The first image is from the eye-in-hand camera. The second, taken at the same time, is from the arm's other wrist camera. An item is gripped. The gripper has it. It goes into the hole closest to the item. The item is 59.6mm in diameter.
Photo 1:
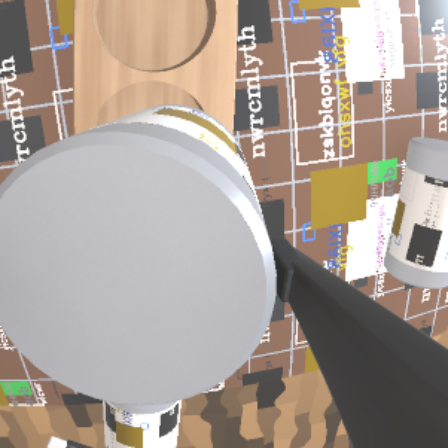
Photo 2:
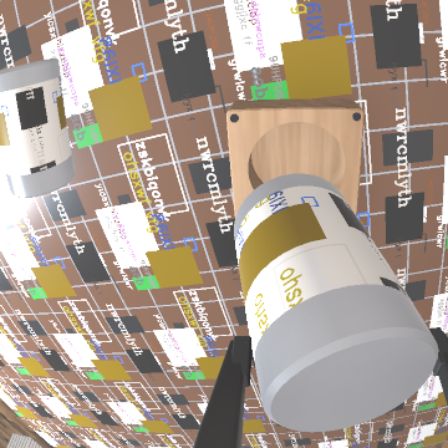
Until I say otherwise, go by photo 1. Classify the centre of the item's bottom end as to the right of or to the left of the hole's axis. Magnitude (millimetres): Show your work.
Leading end at (172, 178), hole at (151, 141)
Gap along the axis ≈ 74.6 mm
Pushed straight in, it lands at (162, 141)
Its miss has a component of 10.5 px to the right
Scale that way ≈ 1.76 px/mm
Offset = 10.5 / 1.76 = 6.0 mm
Final answer: right, 6.0 mm

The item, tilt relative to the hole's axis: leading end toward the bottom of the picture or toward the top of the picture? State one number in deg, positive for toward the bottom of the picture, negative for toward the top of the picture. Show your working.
Leading end at (172, 178)
50 mm back along its center line: (153, 216)
If it were straight, that would be at (185, 227)
The difference has a component of 10.0 px toward the top of the picture
At about 3.19 px/mm, that's 10.0 / 3.19 = 3.1 mm
Its back end leans asin(3.1 / 50) = 4° that way, so its leading end points toward the bottom of the picture
Final answer: 4

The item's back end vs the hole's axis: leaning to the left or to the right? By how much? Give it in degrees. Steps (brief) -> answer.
Leading end at (172, 178)
50 mm back along its center line: (153, 216)
If it were straight, that would be at (185, 227)
The difference has a component of 31.7 px to the left
At about 3.45 px/mm, that's 31.7 / 3.45 = 9.2 mm
Its back end leans asin(9.2 / 50) = 11° that way, so its leading end points to the right
Final answer: left, 11 degrees
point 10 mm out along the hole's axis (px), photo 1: (152, 145)
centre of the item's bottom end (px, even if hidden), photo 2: (291, 224)
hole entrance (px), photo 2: (297, 169)
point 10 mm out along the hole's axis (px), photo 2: (298, 175)
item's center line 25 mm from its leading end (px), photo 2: (303, 254)
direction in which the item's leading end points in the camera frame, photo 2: [-0.21, -0.55, 0.81]
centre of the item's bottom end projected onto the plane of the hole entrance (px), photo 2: (289, 170)
